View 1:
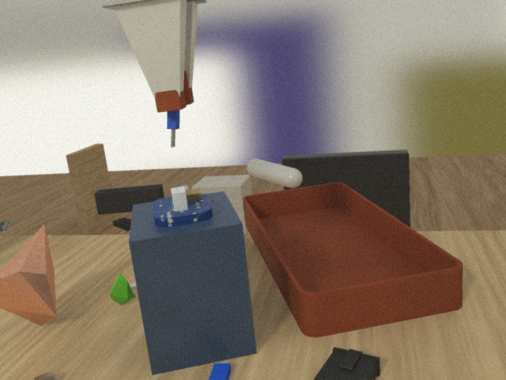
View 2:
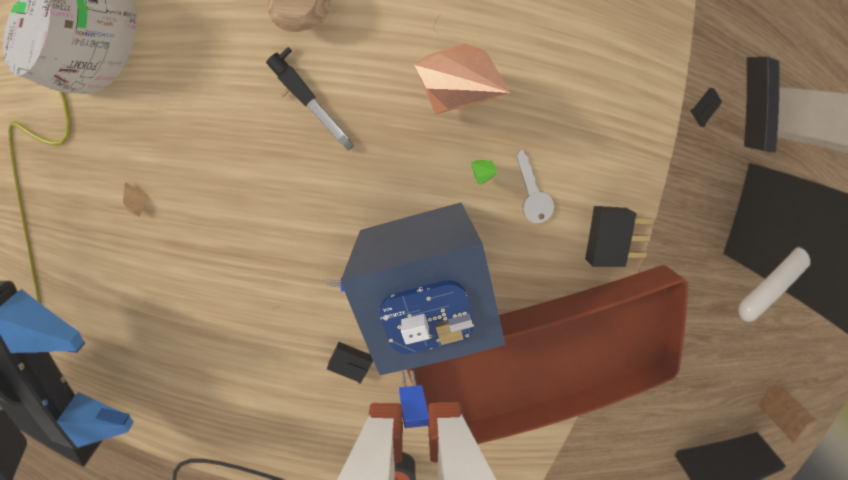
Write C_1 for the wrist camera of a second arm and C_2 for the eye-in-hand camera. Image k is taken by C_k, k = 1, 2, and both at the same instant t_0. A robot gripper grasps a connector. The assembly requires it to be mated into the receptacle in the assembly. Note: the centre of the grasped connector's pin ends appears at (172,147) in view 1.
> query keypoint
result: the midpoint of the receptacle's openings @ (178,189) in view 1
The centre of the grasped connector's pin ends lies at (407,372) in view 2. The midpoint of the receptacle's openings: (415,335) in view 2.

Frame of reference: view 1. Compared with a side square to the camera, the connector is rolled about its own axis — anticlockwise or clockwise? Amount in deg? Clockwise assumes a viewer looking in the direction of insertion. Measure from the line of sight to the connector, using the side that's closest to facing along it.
Unclear from this view: probably between 37.0° clockwise and 10.0° anticlockwise. A closer look or another angle would help.

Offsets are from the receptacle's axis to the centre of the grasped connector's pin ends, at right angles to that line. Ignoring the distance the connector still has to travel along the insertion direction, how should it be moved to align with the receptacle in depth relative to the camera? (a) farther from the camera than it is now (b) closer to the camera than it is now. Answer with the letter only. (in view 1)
a

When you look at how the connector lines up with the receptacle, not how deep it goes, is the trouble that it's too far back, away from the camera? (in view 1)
No

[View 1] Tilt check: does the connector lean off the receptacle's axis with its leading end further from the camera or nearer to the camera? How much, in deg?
nearer, 5.0°

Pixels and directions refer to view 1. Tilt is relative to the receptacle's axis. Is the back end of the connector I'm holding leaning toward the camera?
No.

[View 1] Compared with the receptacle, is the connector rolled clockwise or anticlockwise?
clockwise

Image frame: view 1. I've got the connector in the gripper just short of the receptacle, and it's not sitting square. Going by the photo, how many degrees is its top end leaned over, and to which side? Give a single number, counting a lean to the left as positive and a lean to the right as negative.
-9.1°
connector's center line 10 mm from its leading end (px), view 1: (173,126)
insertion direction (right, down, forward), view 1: [0.10, 0.96, 0.26]
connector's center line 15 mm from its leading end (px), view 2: (412,402)
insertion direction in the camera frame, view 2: [-0.05, -0.32, 0.95]
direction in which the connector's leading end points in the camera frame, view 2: [-0.17, -0.44, 0.88]
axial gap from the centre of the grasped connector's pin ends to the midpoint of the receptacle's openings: 23 mm
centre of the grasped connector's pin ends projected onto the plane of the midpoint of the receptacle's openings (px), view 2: (407,338)
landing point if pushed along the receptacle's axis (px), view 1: (179,191)
